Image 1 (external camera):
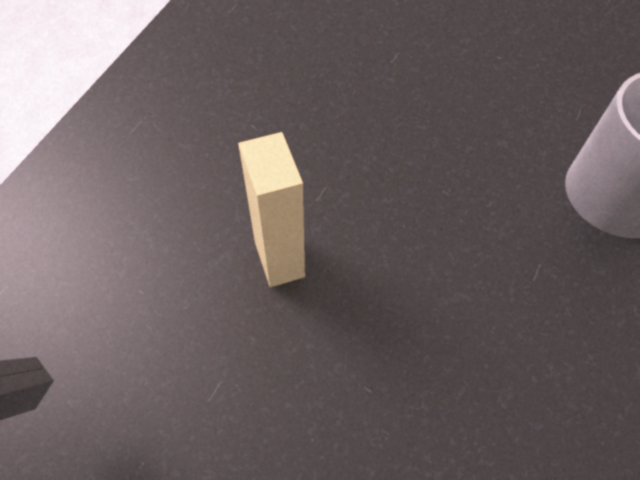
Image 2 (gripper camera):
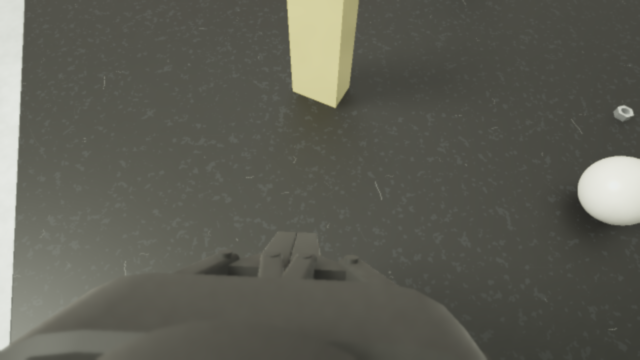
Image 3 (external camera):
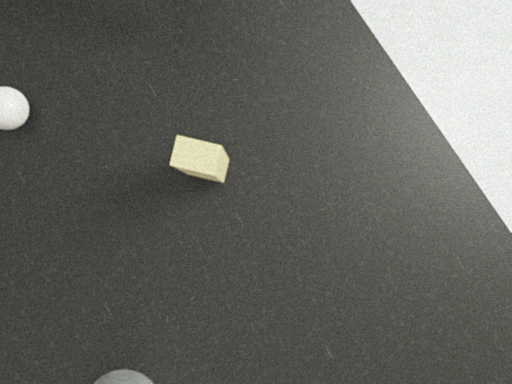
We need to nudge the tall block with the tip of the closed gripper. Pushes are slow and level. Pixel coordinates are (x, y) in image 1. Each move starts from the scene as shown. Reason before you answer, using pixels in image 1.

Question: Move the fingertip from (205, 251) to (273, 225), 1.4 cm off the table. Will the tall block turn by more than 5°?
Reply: Center of mass: (275, 217)
Looking along the push, its line passes 1.8 cm left of the center of mass.
Pushing on the left turns it clockwise.
Answer: Yes.

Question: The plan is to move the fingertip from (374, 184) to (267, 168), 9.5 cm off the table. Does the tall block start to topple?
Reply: Center of mass: (275, 217)
The push is 9.5 cm up, and the edge of the base is 1.4 cm past the center of mass.
Tipping takes table friction over about 0.1, and most tables have more.
Answer: Yes
